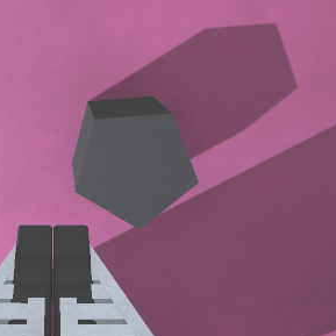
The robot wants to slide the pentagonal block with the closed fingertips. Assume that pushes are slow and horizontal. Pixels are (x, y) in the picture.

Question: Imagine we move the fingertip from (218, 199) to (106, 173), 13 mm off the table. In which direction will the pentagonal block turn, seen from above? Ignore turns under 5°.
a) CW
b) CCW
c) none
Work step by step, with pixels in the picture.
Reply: In the picture, it goes mostly left.
The center of mass is at (128, 154).
The push's line passes below the center of mass.
Pushing left, below the center of mass, turns it clockwise.
Answer: a
